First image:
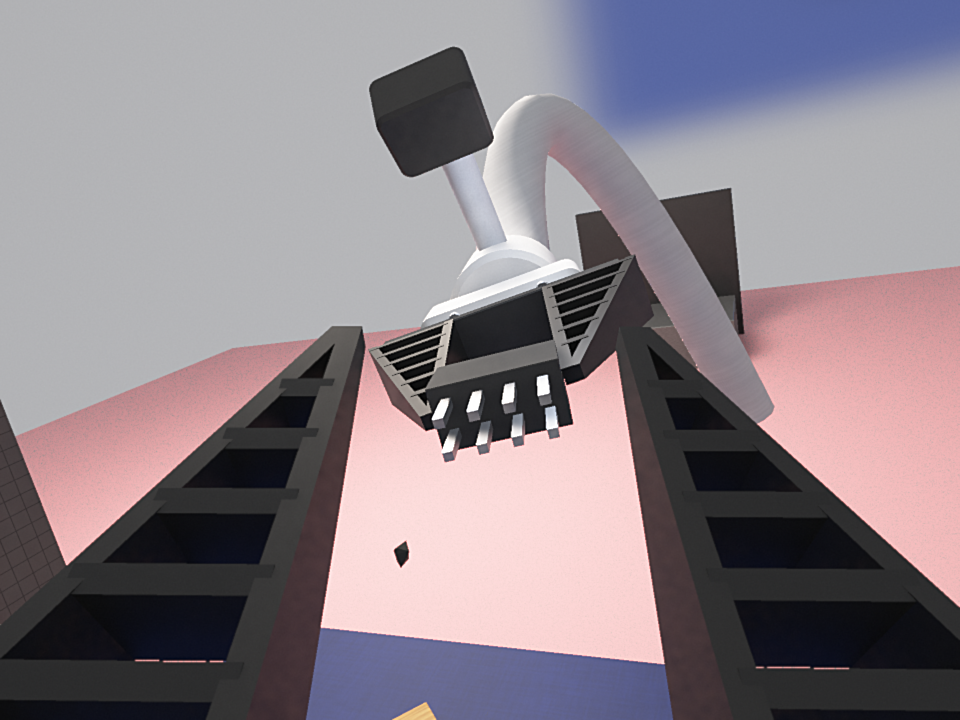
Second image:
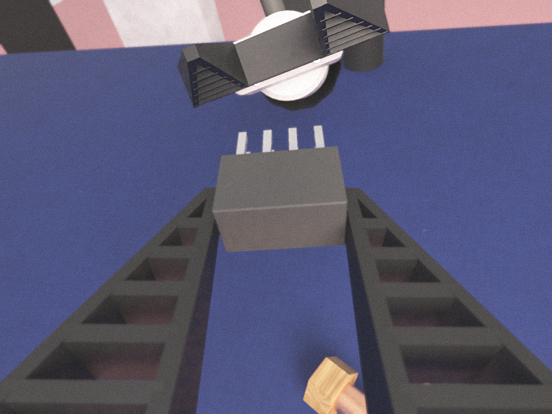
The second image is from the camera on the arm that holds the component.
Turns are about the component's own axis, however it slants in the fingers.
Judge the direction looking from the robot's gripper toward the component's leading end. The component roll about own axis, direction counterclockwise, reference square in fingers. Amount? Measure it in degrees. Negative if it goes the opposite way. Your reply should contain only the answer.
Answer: 5.6
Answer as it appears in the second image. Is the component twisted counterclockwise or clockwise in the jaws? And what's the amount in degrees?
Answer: 5.6 deg counterclockwise
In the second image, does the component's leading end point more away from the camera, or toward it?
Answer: away
